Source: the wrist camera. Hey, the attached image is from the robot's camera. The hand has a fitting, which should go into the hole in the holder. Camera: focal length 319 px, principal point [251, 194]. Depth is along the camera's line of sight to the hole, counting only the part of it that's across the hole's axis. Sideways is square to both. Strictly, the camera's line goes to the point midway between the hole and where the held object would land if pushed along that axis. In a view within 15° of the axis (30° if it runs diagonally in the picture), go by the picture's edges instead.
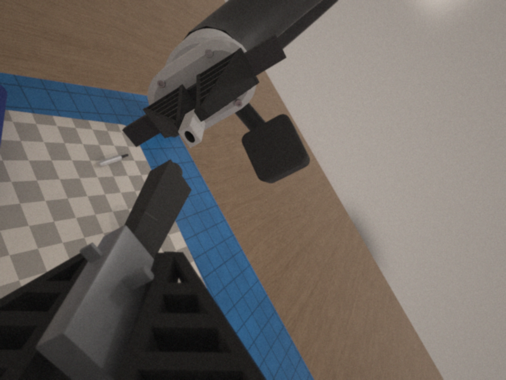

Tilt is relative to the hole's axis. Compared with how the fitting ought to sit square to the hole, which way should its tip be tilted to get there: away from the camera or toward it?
Toward it
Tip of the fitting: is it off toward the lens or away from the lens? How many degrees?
Away from the lens, 10°
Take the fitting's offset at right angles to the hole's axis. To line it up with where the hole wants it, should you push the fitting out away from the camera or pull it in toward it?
Pull in
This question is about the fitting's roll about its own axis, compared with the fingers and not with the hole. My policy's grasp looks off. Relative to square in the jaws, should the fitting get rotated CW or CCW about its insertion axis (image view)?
CW
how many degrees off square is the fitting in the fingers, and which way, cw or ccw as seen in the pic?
30° ccw
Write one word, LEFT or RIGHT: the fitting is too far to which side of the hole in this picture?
LEFT
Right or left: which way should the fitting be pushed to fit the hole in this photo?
It should be pushed to the right.
